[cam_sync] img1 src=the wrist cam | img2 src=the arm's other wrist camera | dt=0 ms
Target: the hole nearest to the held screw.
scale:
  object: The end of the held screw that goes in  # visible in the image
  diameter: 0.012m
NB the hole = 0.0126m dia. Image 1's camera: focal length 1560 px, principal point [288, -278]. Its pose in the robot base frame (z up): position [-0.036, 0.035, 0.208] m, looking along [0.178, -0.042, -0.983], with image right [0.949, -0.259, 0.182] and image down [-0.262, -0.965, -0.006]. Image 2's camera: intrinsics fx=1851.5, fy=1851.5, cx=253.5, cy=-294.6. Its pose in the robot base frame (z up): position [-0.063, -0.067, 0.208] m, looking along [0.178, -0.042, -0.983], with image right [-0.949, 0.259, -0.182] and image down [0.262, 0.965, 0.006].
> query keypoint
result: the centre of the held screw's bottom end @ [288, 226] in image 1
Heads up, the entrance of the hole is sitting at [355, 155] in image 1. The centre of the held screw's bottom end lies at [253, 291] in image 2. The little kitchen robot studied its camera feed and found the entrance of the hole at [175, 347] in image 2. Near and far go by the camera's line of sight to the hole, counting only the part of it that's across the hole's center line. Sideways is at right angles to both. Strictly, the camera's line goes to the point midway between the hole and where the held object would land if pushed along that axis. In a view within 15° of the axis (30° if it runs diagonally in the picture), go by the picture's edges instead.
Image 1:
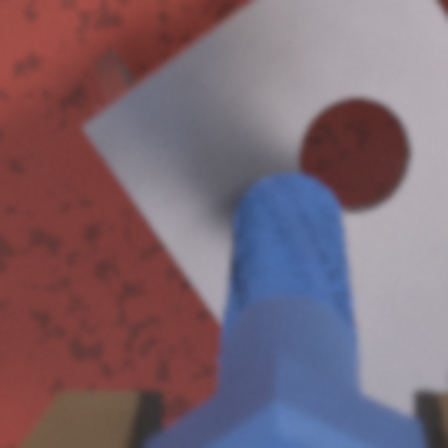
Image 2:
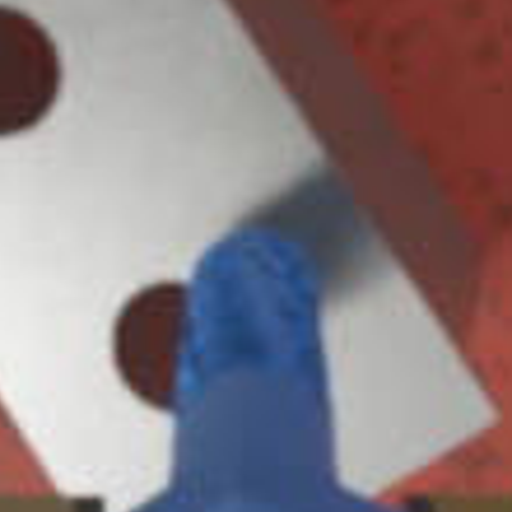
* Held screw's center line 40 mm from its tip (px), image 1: [289, 386]
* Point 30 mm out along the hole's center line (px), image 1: [429, 244]
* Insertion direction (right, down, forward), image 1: [-0.18, 0.01, 0.98]
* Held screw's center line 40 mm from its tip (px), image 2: [253, 477]
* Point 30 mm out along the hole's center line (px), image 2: [86, 484]
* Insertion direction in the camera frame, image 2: [0.18, -0.01, 0.98]
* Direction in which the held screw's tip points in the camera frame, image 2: [0.00, 0.00, 1.00]
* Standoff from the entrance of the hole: 2.6 mm
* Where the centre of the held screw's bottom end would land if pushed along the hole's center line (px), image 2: [258, 282]
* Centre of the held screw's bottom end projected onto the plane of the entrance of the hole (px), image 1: [284, 219]
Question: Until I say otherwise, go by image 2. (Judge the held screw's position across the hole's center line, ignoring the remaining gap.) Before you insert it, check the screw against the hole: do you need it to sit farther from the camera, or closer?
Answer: Farther
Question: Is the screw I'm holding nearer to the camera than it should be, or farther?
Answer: It's nearer than it should be.
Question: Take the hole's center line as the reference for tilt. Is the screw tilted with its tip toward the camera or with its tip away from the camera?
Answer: It's tilted 6° with its tip away from the camera.
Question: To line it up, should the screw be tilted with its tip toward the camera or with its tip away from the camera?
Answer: Tilt it 6° with its tip toward the camera.
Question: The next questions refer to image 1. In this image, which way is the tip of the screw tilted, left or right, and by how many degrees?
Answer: Right, 11 degrees
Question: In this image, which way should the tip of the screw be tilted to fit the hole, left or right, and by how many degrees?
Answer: Left, 11 degrees
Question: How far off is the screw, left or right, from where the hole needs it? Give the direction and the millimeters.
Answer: 7.8 mm left
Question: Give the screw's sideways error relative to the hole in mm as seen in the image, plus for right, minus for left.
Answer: -7.8 mm
